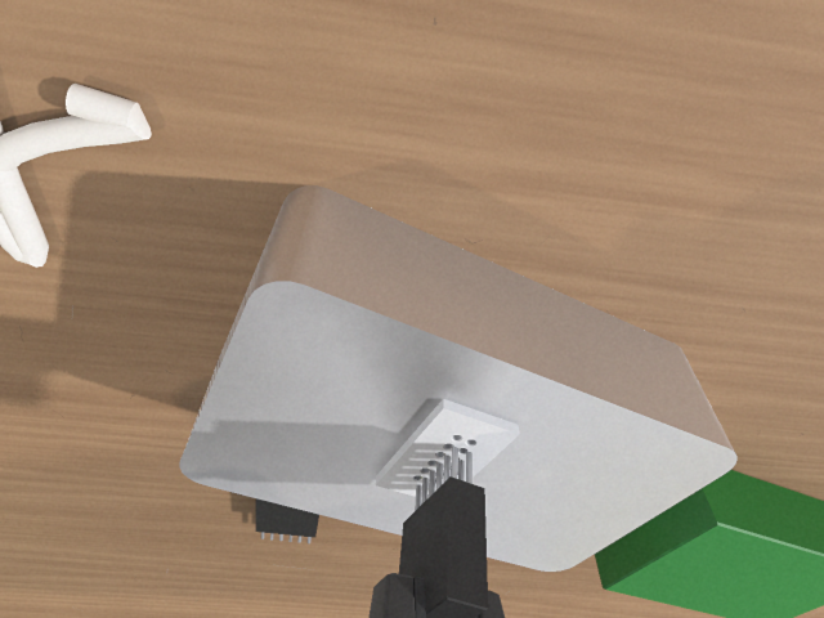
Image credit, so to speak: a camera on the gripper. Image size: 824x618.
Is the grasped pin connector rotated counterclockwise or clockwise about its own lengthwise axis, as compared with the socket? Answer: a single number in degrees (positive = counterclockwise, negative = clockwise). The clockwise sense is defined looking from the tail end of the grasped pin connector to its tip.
2

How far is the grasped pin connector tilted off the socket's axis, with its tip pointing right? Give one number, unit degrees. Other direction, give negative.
4

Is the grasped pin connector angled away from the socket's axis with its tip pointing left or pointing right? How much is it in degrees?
4° right

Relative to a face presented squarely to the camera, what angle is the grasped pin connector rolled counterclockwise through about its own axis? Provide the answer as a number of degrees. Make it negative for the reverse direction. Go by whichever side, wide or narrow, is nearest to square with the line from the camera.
-27

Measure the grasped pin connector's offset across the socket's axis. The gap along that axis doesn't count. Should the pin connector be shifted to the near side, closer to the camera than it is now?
Yes

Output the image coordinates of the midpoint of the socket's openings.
[443, 461]

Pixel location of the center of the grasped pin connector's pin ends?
[443, 470]

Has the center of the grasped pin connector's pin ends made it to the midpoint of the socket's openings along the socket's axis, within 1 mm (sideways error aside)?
yes

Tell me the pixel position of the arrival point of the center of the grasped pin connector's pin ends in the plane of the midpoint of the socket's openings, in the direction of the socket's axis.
[443, 468]
